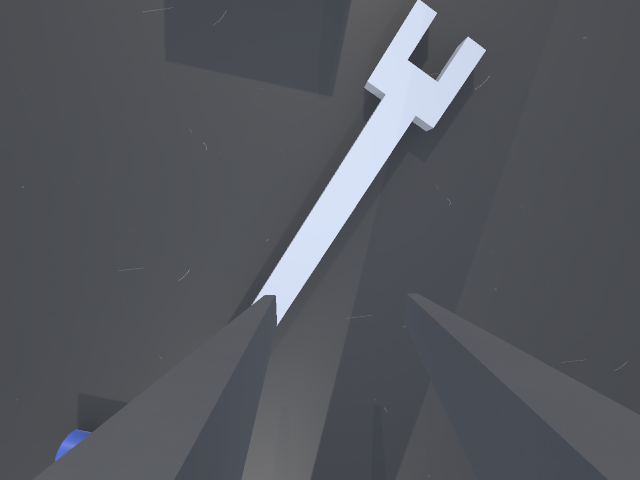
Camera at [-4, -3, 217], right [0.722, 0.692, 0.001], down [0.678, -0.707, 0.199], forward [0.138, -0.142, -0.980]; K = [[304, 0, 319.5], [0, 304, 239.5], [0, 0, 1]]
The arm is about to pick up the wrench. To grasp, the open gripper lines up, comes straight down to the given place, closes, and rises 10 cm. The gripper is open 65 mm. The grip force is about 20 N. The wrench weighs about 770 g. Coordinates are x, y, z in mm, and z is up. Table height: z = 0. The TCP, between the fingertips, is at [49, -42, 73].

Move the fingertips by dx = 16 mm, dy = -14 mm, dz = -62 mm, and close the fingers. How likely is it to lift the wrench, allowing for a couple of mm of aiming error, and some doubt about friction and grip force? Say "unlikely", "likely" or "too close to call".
unlikely

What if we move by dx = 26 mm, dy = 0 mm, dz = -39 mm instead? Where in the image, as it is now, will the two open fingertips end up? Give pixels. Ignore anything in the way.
[315, 309] and [415, 308]

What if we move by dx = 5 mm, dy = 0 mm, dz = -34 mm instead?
[290, 291] and [395, 290]

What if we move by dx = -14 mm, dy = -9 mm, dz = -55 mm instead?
[263, 270] and [359, 269]

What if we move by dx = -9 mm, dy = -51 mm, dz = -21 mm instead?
[212, 342] and [322, 340]

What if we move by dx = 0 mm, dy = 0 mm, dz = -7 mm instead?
[278, 303] and [401, 302]

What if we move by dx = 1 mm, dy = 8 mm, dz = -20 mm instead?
[292, 286] and [407, 285]

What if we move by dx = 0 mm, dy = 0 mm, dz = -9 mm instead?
[278, 301] and [400, 300]
